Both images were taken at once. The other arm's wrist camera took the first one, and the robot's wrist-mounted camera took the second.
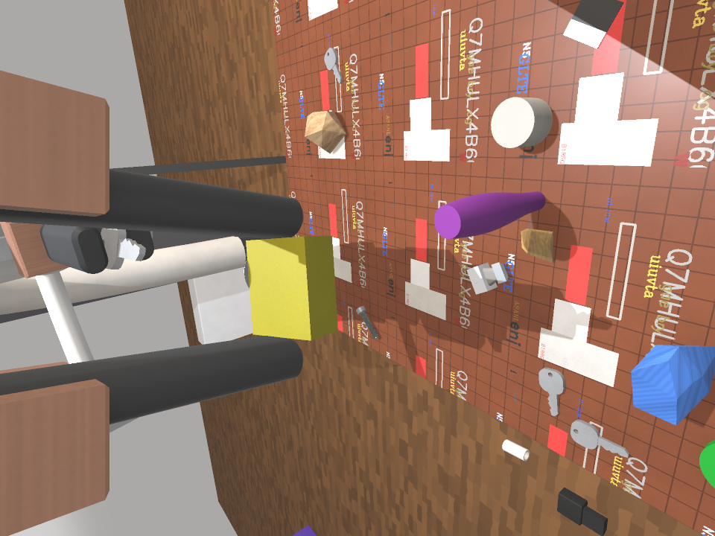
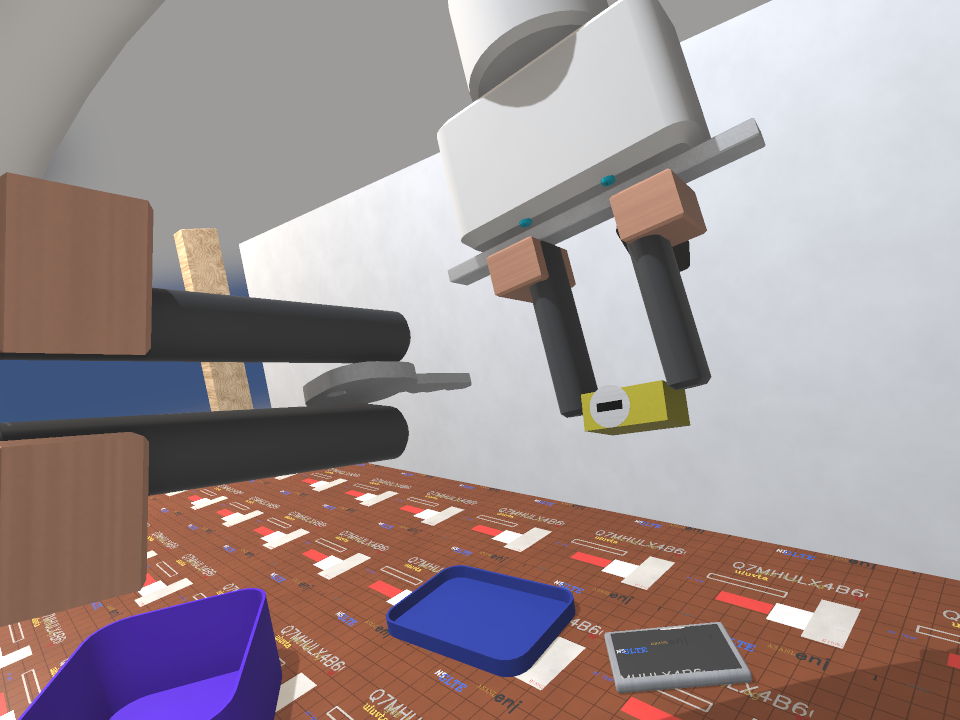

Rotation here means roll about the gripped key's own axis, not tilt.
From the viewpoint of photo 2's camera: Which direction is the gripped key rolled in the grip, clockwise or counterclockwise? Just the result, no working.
Counterclockwise

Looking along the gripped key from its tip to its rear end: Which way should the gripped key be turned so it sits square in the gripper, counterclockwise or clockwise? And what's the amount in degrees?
20 degrees counterclockwise
